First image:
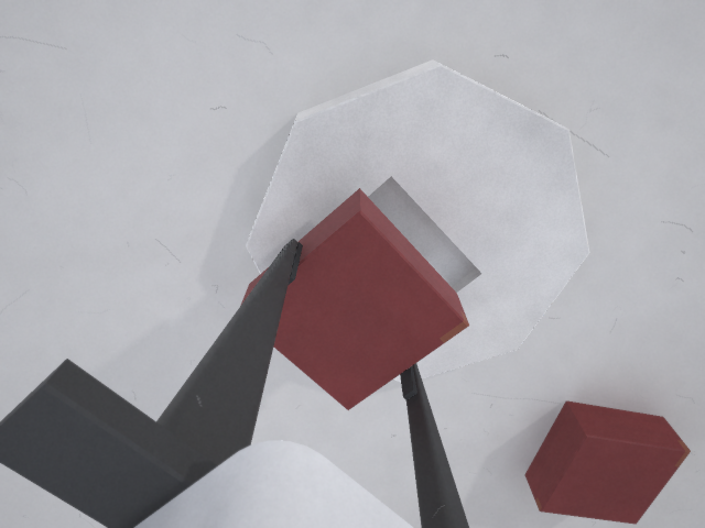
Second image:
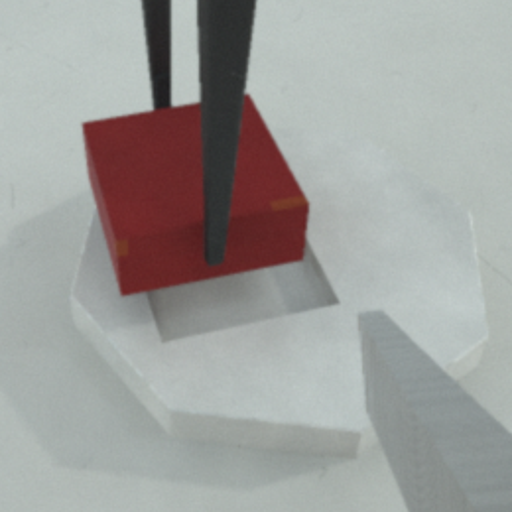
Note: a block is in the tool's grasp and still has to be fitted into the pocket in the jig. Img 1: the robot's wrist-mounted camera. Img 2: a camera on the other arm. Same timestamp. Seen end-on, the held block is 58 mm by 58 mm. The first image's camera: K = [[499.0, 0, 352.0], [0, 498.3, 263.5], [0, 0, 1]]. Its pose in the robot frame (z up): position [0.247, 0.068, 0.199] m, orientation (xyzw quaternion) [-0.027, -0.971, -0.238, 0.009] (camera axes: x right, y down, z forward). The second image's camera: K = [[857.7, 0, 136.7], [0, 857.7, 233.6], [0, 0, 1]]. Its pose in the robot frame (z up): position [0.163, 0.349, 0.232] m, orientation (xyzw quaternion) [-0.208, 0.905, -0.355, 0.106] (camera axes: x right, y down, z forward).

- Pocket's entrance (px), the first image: [384, 272]
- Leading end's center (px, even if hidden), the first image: [353, 287]
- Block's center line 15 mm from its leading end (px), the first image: [353, 306]
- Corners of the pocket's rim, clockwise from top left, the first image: [284, 270], [391, 176], [482, 273], [378, 351]
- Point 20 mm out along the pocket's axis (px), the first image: [388, 296]
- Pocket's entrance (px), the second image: [224, 256]
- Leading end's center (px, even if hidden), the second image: [189, 217]
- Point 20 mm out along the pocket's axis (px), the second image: [226, 214]
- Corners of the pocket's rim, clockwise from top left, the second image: [120, 213], [277, 182], [340, 303], [161, 342]
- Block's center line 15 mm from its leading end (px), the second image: [188, 183]
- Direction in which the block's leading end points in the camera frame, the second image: [0.06, 0.72, 0.69]
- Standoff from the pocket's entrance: 12.3 mm
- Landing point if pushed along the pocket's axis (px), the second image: [189, 243]
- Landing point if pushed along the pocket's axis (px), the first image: [352, 272]
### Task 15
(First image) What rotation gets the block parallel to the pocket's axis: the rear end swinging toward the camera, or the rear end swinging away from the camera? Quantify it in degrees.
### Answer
2° away
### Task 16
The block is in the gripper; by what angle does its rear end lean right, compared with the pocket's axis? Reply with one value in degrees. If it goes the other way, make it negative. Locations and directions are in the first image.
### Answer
-2
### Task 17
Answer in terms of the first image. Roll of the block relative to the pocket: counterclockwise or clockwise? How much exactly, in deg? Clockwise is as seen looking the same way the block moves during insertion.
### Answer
1° clockwise
